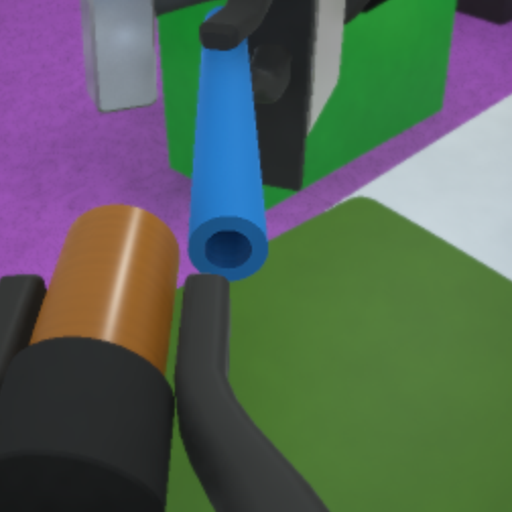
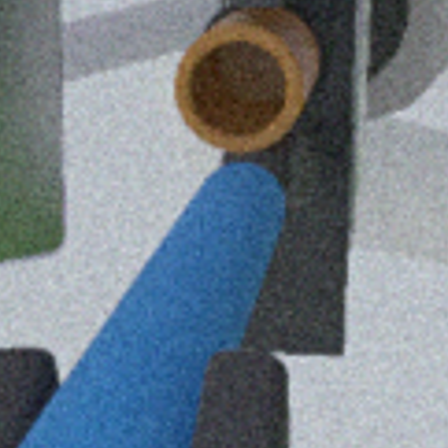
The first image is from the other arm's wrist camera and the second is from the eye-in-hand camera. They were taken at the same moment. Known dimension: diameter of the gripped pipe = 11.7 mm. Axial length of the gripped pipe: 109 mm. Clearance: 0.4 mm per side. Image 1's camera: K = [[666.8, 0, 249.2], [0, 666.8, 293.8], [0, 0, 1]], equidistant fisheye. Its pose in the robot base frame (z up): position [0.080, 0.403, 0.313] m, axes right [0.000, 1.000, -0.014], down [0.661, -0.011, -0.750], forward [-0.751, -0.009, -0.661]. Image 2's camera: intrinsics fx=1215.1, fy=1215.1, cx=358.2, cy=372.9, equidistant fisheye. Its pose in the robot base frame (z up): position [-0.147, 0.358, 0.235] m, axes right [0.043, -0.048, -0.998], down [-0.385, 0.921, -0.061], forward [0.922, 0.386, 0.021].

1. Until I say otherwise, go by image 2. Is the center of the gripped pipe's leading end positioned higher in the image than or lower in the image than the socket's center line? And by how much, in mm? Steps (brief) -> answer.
Leading end at (241, 206), socket at (238, 89)
Gap along the axis ≈ 1.1 mm
Pushed straight in, it lands at (242, 204)
Its miss has a component of 114.9 px toward the bottom of the picture
Scale that way ≈ 7.57 px/mm
Offset = 114.9 / 7.57 = 15.2 mm
Answer: 15.2 mm lower

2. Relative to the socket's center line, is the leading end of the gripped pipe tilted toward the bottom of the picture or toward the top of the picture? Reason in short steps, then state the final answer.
Leading end at (241, 206)
50 mm back along its center line: (178, 328)
If it were straight, that would be at (170, 347)
The difference has a component of 18.8 px toward the top of the picture
At about 10.31 px/mm, that's 18.8 / 10.31 = 1.8 mm
Its back end leans asin(1.8 / 50) = 2° that way, so its leading end points toward the bottom of the picture
Answer: Down

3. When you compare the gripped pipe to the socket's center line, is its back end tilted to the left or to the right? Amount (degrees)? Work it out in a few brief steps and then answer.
Leading end at (241, 206)
50 mm back along its center line: (178, 328)
If it were straight, that would be at (170, 347)
The difference has a component of 8.4 px to the right
At about 10.8 px/mm, that's 8.4 / 10.8 = 0.8 mm
Its back end leans asin(0.8 / 50) = 1° that way, so its leading end points to the left
Answer: 1° right

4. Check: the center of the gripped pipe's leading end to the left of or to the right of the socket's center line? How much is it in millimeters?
0.1 mm right

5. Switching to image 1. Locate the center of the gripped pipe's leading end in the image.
(227, 249)

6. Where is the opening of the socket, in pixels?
(122, 251)

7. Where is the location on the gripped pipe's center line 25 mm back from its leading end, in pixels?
(226, 165)

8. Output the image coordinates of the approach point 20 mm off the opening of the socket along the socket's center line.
(140, 179)

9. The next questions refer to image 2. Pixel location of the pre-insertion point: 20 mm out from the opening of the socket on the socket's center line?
(214, 118)

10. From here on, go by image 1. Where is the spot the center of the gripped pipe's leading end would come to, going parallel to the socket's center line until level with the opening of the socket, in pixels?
(227, 254)

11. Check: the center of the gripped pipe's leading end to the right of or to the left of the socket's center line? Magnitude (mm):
15.0 mm right
